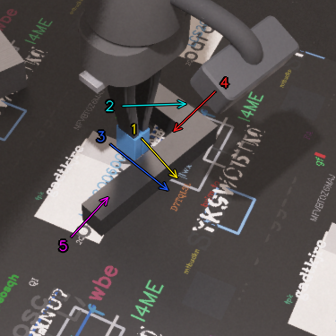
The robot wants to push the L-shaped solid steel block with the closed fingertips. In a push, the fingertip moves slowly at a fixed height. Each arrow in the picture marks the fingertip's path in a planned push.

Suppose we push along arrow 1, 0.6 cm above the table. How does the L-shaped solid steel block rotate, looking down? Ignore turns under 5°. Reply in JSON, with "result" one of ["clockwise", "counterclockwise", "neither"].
{"result": "neither"}
